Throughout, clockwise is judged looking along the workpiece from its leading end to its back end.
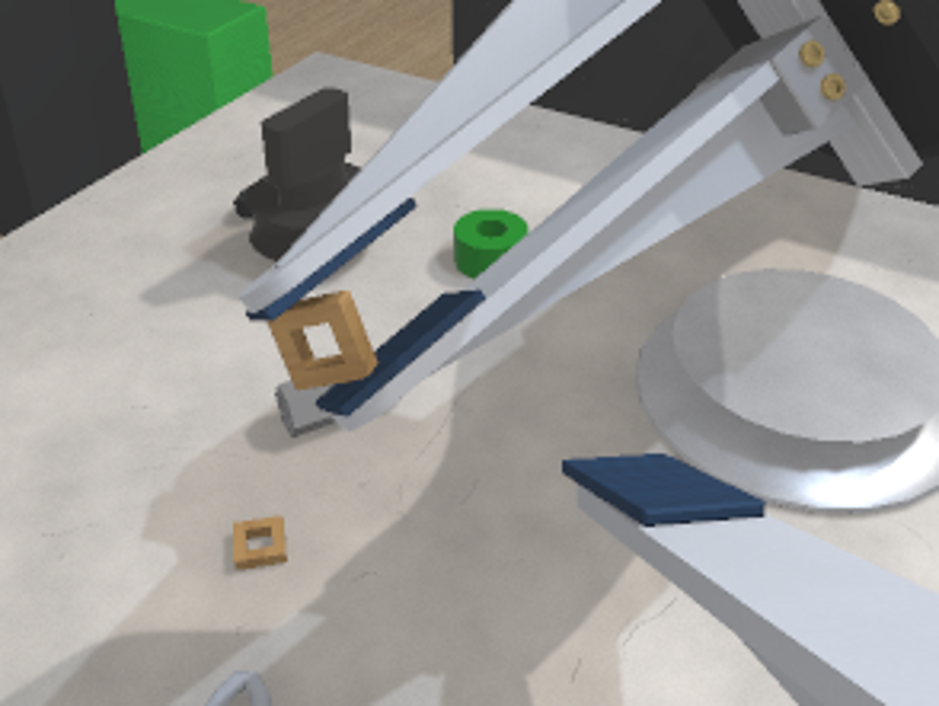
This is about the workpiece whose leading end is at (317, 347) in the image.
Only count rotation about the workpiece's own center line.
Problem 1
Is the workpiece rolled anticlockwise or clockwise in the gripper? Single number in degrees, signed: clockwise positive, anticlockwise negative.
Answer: +18
